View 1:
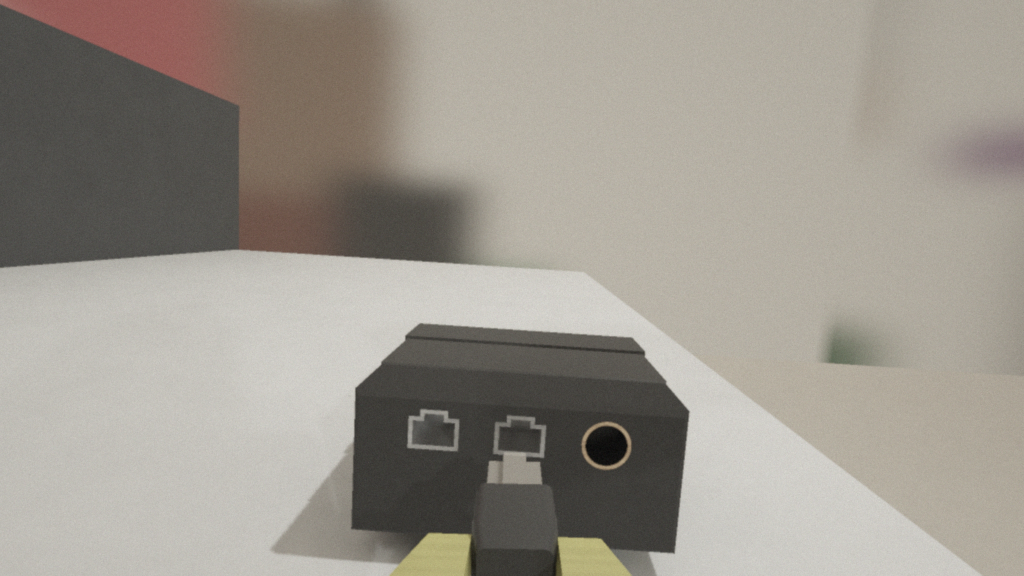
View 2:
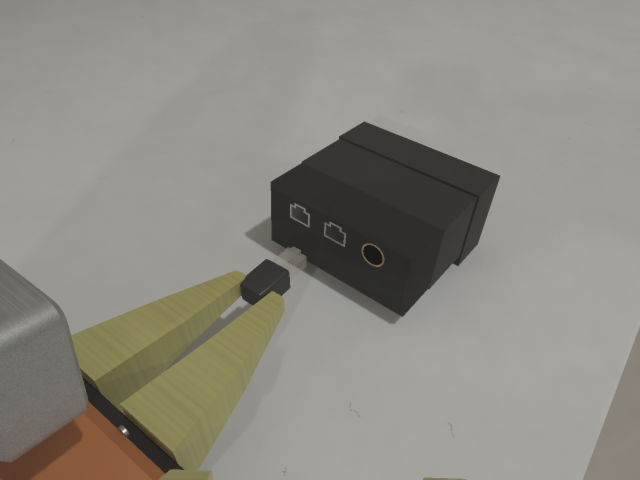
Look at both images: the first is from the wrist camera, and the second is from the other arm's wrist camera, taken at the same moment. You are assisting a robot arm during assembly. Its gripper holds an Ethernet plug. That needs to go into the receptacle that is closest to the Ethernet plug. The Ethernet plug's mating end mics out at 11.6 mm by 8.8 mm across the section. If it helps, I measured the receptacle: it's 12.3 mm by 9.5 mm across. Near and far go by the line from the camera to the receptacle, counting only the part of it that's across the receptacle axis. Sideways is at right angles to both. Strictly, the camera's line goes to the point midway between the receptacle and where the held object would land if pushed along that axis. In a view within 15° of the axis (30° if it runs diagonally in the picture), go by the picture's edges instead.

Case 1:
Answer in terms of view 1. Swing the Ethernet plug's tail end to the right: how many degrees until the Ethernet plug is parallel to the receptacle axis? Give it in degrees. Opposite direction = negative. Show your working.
Tip at [514, 474]
30 mm back along its center line: [514, 560]
If it were straight, that would be at [508, 553]
The difference has a component of 6.1 px to the right
At about 5.71 px/mm, that's 6.1 / 5.71 = 1.1 mm
Its tail end leans asin(1.1 / 30) = 2° that way, so its tip points to the left
Final answer: -2

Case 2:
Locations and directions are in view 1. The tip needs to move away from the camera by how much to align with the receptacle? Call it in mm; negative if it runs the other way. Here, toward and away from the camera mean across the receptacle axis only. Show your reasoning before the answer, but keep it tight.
View 1: tip at [514, 474], receptacle at [519, 439]
View 2: tip at [297, 256], receptacle at [334, 234]
Let g be the gap along the axis, d the offset away from view 1's camera, and s the offset to the right in view 1
s ≈ -0.8 mm
In view 1 it looks 7.8 mm out along the axis: 0.38 g + 0.92 d + 0.01 s = 7.8
In view 2 it looks 21.3 mm out along the axis: 0.77 g + 0.53 d - 0.36 s = 21.3
Solving: g = 30.0 mm, d = -3.9 mm
Final answer: 3.9

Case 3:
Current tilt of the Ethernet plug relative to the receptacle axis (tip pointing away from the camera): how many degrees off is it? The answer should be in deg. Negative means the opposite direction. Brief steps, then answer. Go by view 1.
If it were straight, the Ethernet plug would be seen about 26° from end-on
It's seen about 28° from end-on
Its tail end leans 28 - 26 = 2° further from the camera, so its tip points nearer to the camera
Final answer: -2

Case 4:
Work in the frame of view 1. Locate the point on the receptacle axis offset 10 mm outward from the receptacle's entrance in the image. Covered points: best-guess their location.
[518, 454]

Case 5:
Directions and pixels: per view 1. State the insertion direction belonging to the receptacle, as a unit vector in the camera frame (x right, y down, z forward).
[0.03, -0.12, 0.99]

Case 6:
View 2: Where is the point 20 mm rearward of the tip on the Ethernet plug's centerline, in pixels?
[271, 279]

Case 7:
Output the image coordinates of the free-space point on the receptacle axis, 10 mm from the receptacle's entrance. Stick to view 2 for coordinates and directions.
[323, 243]

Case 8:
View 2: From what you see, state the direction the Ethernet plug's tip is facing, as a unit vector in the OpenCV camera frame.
[0.60, -0.53, 0.61]

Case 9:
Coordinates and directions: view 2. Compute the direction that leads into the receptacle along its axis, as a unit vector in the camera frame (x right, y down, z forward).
[0.62, -0.48, 0.62]

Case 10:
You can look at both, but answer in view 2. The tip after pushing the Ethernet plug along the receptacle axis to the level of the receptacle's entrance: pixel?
[334, 228]

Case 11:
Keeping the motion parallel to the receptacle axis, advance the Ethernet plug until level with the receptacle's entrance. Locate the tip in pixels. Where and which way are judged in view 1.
[517, 426]
